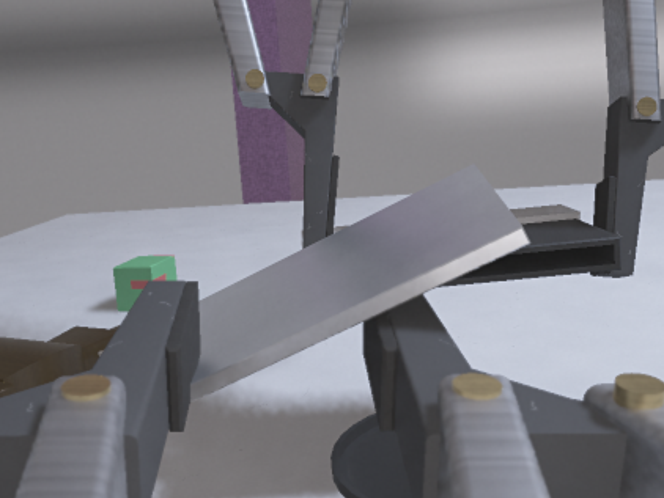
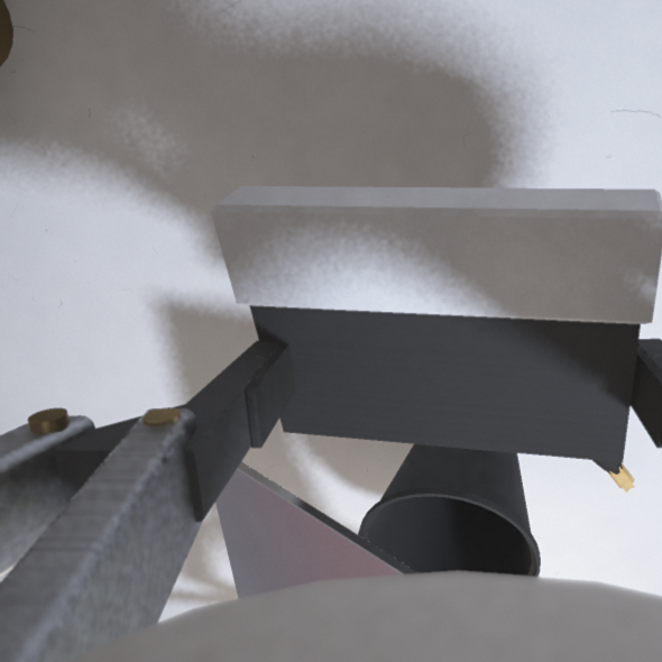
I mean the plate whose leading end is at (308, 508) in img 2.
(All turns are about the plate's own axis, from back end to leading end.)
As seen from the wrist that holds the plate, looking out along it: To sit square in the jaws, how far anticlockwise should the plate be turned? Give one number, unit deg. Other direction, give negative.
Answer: -27.9
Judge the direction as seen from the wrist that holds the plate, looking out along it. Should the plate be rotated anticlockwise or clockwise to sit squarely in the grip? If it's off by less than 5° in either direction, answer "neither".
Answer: Clockwise
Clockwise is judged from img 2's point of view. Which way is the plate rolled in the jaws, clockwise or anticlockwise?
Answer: Clockwise
